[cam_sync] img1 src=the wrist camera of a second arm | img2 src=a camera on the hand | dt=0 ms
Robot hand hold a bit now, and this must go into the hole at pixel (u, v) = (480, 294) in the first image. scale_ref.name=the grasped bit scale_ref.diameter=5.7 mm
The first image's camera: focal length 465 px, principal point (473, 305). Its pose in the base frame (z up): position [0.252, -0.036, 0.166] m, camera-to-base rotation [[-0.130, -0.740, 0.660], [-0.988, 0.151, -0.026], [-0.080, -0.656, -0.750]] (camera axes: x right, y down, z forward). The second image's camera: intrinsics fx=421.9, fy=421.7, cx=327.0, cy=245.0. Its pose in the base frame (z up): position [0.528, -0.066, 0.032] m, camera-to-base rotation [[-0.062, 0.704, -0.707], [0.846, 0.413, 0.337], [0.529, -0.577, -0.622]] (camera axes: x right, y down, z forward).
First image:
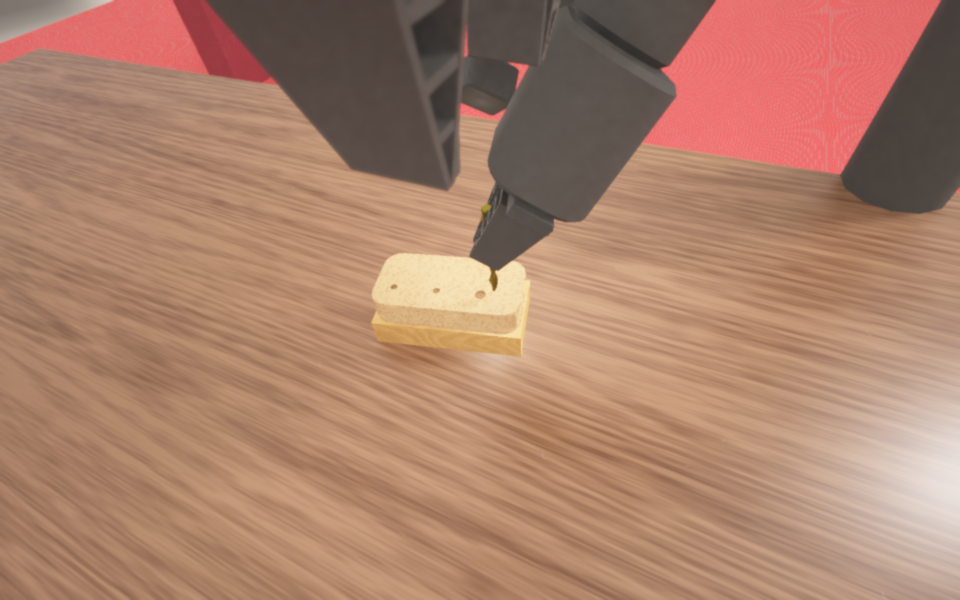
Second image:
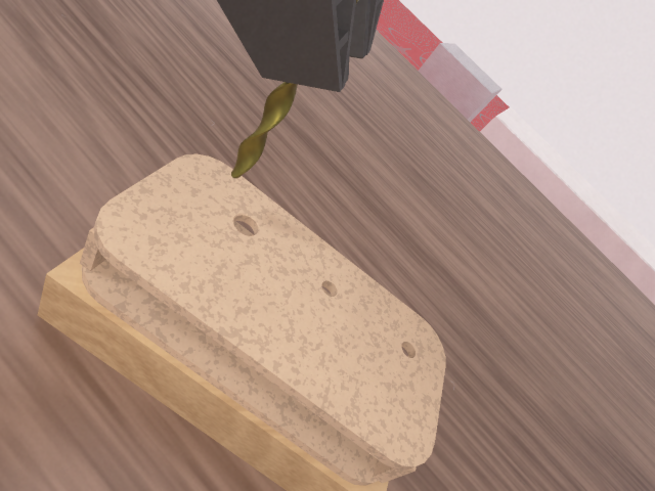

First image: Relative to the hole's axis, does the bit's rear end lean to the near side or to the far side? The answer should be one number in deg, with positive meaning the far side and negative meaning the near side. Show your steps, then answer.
If it were straight, the bit would be seen about 43° from end-on
It's seen about 39° from end-on
Its rear end leans 43 - 39 = 4° to the near side, so its lower end points to the far side
Answer: -4

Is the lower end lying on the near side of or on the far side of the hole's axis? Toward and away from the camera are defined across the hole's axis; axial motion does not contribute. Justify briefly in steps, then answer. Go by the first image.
The first image: lower end at (494, 288), hole at (480, 294)
The second image: lower end at (236, 172), hole at (246, 224)
Let g be the gap along the axis, d the offset away from the first image's camera, and s the offset to the right in the first image
s ≈ 8.8 mm
In the first image it looks 3.0 mm out along the axis: 0.68 g + 0.74 d - 0.02 s = 3.0
In the second image it looks 9.6 mm out along the axis: 0.73 g - 0.68 d - 0.08 s = 9.6
Solving: g = 9.8 mm, d = -4.7 mm
Answer: Near side

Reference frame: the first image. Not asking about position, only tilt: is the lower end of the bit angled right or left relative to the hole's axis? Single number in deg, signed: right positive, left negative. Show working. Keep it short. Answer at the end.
Lower end at (494, 288)
50 mm back along its center line: (488, 227)
If it were straight, that would be at (489, 221)
The difference has a component of 1.5 px left
At about 1.95 px/mm, that's 1.5 / 1.95 = 0.8 mm
Its rear end leans asin(0.8 / 50) = 1° that way, so its lower end points right
Answer: 1
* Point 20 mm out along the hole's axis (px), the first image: (477, 271)
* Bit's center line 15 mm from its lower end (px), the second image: (264, 127)
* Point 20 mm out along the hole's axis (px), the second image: (281, 173)
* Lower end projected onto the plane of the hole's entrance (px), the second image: (222, 197)
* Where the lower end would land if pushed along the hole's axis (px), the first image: (494, 298)

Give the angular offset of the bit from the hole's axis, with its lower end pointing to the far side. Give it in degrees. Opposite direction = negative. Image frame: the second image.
-5

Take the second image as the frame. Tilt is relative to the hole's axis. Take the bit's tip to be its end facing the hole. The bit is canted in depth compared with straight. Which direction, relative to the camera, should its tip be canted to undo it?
Away from the camera
